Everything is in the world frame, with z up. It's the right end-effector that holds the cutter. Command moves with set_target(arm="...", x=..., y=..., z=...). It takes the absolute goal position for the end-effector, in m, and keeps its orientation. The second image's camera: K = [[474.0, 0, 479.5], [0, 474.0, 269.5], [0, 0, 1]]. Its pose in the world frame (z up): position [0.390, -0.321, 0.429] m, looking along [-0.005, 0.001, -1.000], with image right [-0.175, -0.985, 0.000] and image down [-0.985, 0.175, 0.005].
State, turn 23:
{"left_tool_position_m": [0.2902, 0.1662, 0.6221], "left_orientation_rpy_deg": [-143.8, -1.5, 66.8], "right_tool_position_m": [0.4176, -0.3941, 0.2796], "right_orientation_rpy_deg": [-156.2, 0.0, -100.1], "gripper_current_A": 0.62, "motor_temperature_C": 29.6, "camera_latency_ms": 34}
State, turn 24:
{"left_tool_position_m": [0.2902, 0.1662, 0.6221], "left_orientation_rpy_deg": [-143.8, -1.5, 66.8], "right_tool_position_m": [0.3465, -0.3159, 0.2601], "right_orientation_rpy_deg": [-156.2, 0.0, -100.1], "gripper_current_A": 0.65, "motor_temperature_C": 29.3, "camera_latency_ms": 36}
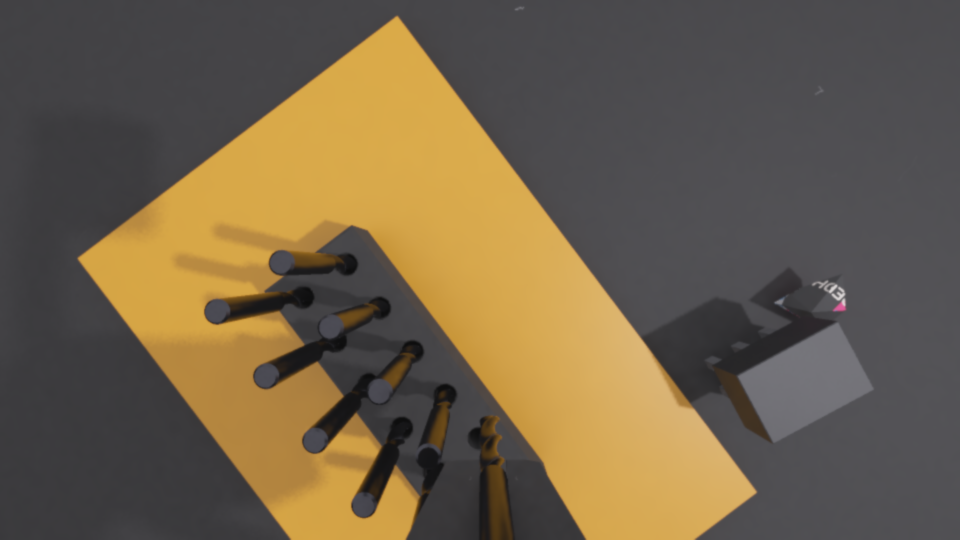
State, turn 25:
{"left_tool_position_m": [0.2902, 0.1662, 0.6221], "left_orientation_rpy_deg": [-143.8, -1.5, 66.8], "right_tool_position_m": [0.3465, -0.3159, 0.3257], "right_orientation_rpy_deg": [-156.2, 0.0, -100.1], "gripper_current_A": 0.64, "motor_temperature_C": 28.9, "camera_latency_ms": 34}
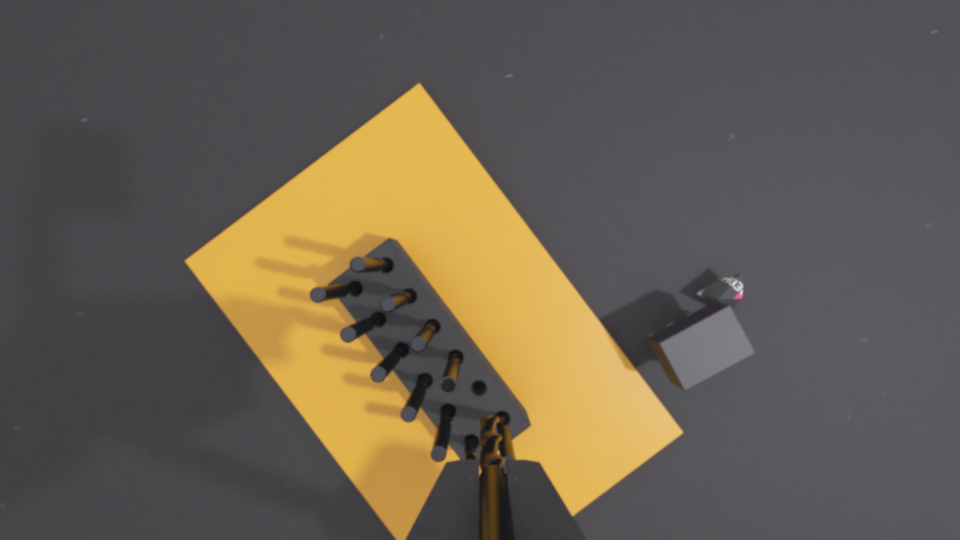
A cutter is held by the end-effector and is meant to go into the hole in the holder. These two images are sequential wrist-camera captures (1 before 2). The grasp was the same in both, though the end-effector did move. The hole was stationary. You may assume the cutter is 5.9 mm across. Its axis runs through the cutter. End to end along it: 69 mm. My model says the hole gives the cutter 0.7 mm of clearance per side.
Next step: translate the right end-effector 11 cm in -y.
set_target(arm="right", x=0.3465, y=-0.4259, z=0.3257)

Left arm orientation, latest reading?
[-143.8, -1.5, 66.8]
